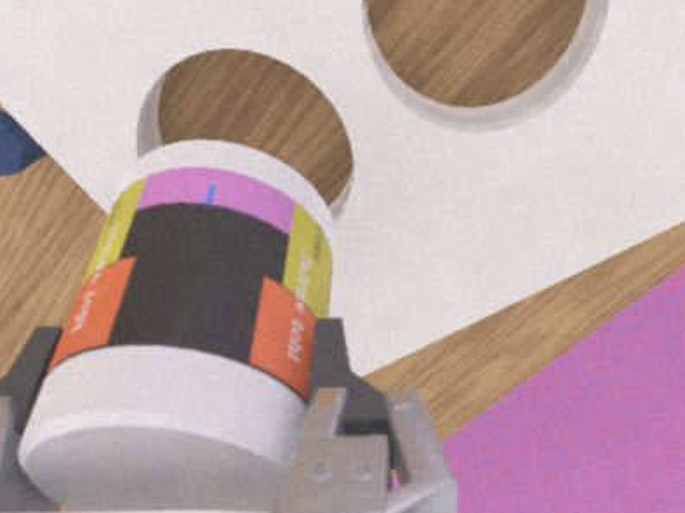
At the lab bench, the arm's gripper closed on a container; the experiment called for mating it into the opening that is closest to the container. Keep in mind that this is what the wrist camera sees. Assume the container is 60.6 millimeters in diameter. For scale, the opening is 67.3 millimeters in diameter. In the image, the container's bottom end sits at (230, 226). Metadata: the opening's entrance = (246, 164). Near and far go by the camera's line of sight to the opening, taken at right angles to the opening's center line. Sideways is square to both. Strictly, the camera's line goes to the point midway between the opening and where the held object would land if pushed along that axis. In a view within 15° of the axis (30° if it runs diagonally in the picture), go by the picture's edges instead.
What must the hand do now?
Swing the container's rear end 6.9 degrees to the left and 14.2 degrees toward the viewer, pivoting on its leading end. Shift the container 3 mm to the left and 6 mm toward the viewer. Then slide it straight in.
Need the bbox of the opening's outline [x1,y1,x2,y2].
[136, 49, 353, 258]
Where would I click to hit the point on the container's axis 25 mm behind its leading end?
(215, 291)
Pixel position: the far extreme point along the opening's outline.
(211, 247)
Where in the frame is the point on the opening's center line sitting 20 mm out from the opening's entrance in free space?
(234, 191)
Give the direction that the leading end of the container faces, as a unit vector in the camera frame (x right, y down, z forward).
[0.01, -0.82, 0.57]
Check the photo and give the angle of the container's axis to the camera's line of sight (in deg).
44.7
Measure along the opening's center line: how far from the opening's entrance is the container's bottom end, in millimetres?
28 mm
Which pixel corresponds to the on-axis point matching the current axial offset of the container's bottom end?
(229, 203)
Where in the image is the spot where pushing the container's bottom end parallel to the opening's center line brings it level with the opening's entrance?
(247, 185)
